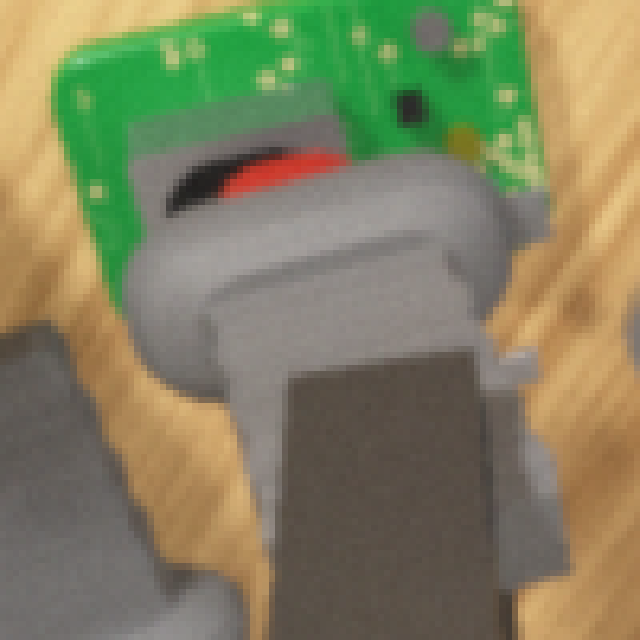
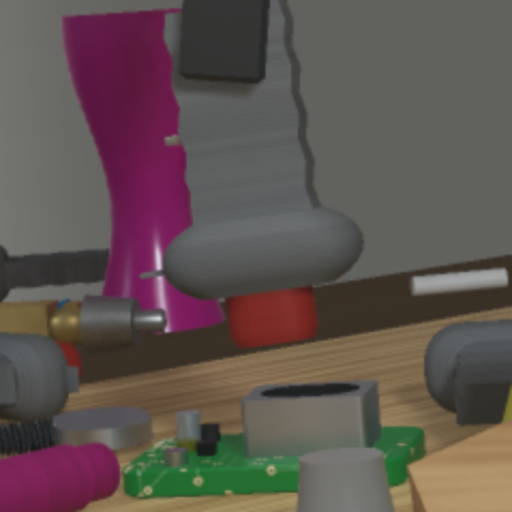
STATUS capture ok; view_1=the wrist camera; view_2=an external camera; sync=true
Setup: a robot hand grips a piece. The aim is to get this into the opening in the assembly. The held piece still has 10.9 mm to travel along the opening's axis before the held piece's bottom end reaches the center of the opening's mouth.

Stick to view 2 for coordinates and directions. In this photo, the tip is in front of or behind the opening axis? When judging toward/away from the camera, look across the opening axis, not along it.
In front
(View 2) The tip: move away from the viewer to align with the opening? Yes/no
Yes
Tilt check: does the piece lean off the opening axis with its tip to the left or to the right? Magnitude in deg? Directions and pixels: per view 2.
Right, 4°
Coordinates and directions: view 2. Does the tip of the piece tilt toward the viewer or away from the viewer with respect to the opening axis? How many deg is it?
Toward, 4°
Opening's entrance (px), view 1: (251, 212)
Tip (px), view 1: (291, 202)
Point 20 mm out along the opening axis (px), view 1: (261, 290)
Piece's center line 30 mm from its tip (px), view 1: (342, 338)
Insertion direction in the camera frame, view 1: [-0.11, -0.50, 0.86]
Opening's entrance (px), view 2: (309, 390)
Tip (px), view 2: (276, 341)
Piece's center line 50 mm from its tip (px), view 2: (238, 92)
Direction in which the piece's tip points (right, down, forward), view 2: [0.15, 0.99, 0.04]
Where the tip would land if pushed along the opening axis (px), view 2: (280, 395)
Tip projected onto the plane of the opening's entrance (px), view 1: (284, 163)
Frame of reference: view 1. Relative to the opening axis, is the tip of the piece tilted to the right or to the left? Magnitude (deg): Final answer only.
Left, 5°
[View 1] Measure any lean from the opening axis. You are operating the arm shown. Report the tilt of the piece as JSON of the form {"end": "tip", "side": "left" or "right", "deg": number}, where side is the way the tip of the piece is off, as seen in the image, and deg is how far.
{"end": "tip", "side": "left", "deg": 5}
